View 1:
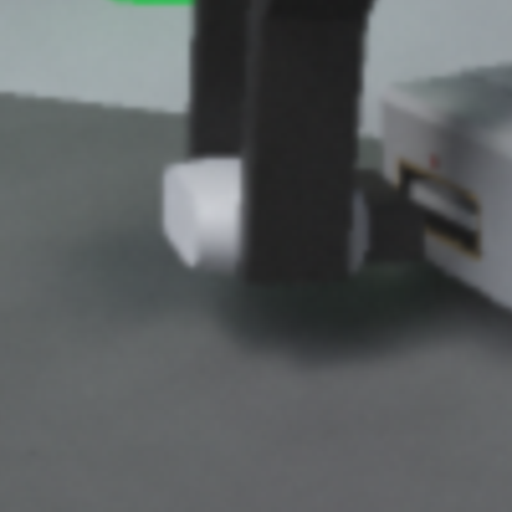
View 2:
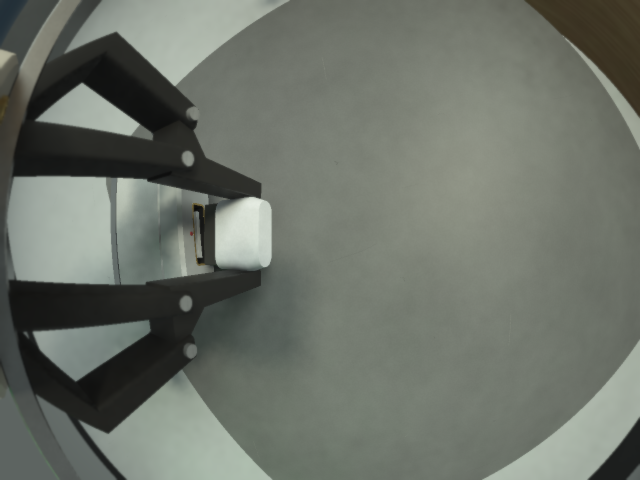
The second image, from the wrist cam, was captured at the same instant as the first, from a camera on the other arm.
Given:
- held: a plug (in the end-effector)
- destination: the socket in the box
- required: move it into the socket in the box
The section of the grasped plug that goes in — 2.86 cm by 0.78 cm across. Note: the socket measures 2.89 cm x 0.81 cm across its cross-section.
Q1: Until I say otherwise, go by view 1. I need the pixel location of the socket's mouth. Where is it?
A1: [437, 207]
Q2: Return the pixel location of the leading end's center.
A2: [398, 213]
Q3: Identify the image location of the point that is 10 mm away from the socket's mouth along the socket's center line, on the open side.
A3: [374, 218]
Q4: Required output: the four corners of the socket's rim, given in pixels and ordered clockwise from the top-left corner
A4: [398, 161], [477, 201], [480, 257], [401, 213]
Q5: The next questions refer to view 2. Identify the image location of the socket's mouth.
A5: [200, 234]
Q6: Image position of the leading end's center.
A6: [209, 234]
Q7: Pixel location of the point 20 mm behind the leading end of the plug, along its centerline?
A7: [241, 234]
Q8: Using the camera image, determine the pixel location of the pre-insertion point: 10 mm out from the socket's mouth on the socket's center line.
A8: [215, 231]
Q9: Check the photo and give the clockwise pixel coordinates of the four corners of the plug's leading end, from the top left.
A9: [204, 204], [215, 206], [215, 263], [204, 265]
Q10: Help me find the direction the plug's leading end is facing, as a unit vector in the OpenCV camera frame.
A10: [-0.94, 0.00, 0.34]
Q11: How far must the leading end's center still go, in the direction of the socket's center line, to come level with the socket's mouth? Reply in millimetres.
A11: 5.8 mm
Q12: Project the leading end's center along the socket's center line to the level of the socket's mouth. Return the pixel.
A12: [200, 236]
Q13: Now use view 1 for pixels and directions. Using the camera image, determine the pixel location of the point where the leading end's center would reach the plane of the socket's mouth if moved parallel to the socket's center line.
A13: [434, 207]
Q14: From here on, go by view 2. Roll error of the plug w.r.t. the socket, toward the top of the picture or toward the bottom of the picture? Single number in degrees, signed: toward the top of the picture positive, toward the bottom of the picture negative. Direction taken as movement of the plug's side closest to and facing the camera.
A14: 0.0
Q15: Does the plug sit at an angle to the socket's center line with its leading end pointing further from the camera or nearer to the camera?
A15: further
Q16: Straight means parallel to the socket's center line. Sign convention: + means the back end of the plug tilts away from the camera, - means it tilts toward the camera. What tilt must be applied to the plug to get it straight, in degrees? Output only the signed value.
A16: +8.0
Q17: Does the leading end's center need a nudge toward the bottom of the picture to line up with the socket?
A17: no
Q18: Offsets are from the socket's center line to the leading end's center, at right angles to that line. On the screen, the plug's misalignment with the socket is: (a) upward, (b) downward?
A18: (b) downward
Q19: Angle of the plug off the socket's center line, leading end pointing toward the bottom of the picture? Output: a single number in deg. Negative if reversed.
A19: -5.8
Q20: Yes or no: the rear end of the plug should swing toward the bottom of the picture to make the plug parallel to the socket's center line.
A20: no
